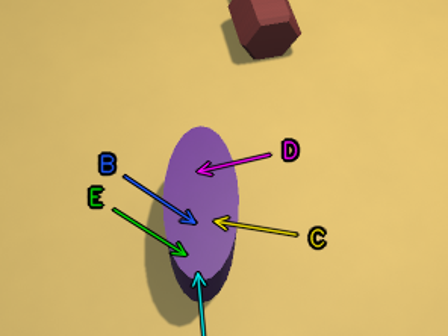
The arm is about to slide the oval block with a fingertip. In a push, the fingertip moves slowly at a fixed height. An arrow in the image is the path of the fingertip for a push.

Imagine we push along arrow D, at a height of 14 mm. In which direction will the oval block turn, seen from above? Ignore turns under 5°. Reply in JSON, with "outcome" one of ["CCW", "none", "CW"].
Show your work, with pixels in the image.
The push goes from (269, 154) to (198, 171).
In the image, it goes mostly left.
The center of mass is at (201, 213).
The push's line passes above the center of mass.
Pushing left, above the center of mass, turns it counterclockwise.
Answer: {"outcome": "CCW"}
